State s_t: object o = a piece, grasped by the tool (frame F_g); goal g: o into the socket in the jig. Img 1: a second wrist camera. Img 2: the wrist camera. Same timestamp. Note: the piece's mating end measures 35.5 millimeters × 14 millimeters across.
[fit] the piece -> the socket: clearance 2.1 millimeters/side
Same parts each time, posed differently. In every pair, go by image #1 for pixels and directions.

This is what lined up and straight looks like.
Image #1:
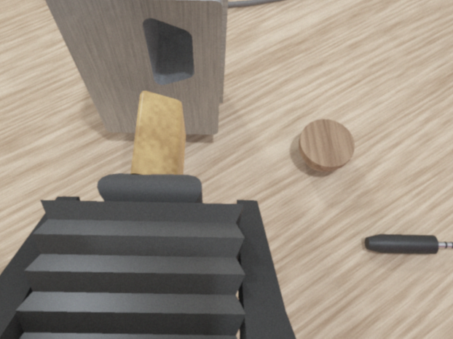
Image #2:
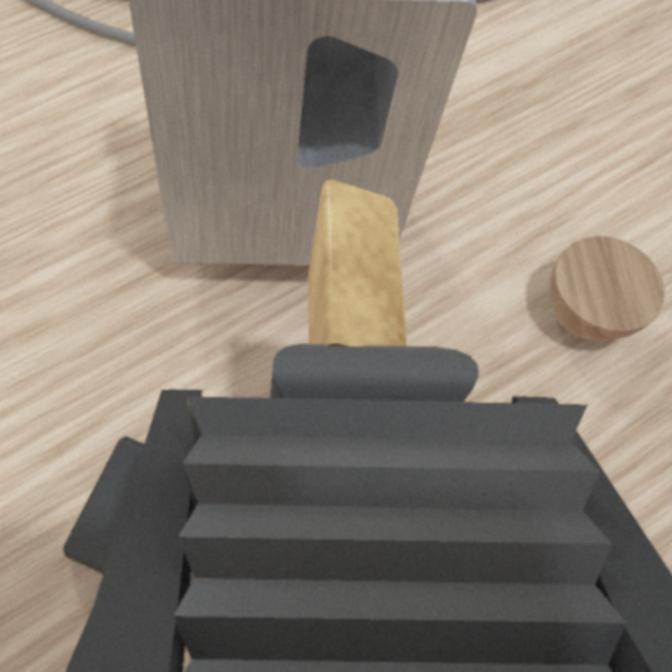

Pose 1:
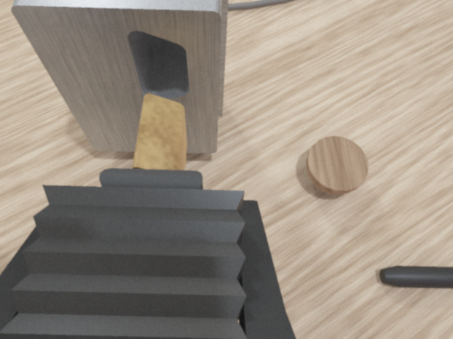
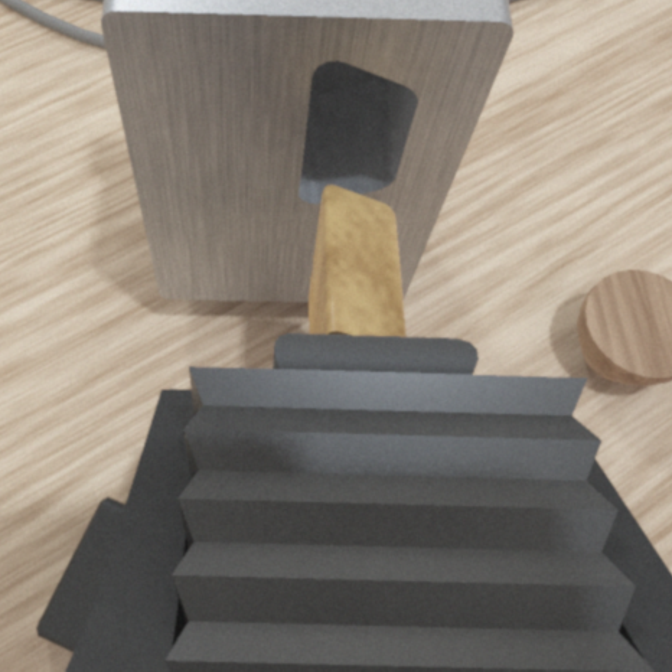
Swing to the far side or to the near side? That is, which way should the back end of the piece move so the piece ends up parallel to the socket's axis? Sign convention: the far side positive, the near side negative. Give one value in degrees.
7
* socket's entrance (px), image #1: [162, 71]
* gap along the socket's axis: 10.4 mm

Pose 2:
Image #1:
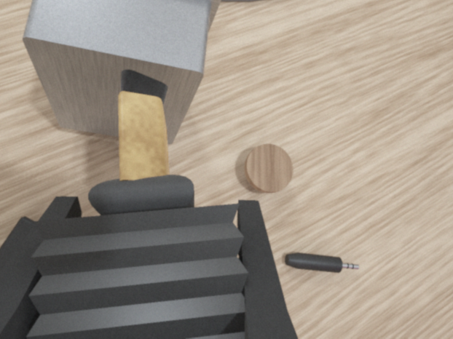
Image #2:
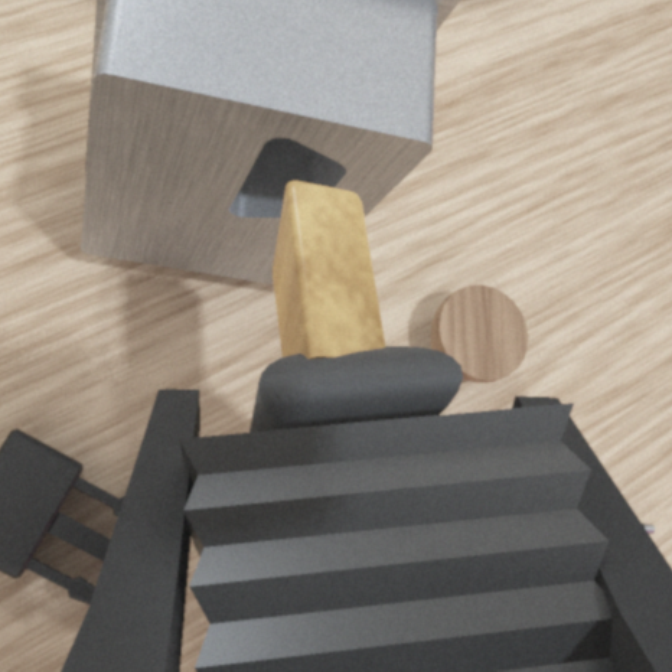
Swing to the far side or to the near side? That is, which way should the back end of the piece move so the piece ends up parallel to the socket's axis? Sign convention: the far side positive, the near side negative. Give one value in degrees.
8
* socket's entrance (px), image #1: [143, 94]
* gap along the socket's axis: 14.6 mm

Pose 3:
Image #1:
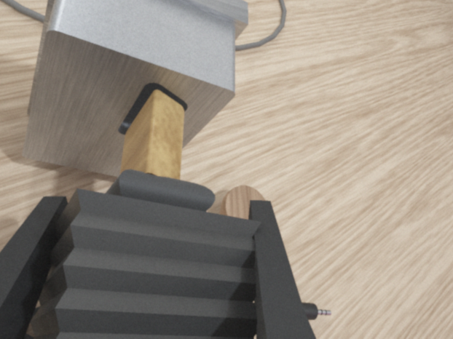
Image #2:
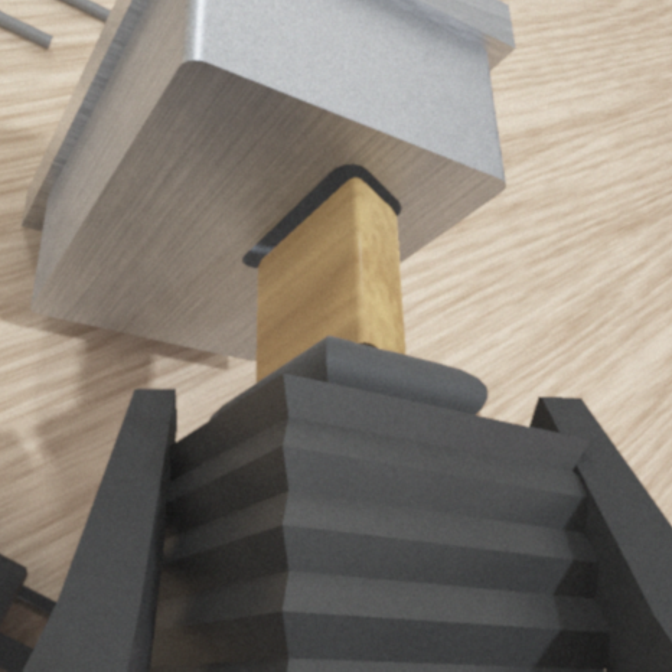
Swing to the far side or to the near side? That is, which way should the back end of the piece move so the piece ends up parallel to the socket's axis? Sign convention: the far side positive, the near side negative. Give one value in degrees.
0
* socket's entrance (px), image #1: [153, 116]
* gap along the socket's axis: 0.9 mm

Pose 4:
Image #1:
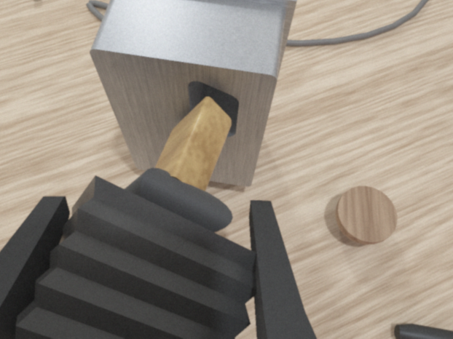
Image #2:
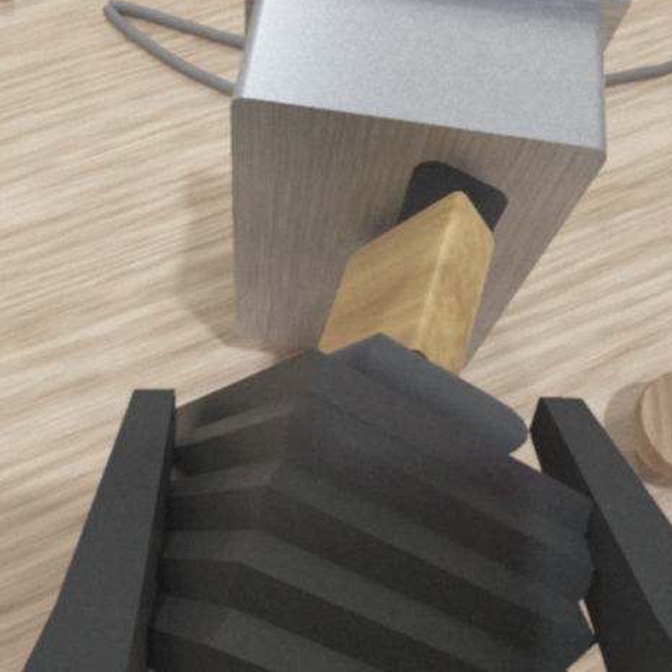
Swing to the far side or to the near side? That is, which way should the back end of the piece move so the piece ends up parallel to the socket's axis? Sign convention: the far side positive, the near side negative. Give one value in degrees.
-2
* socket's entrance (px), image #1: [213, 115]
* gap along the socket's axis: 4.1 mm
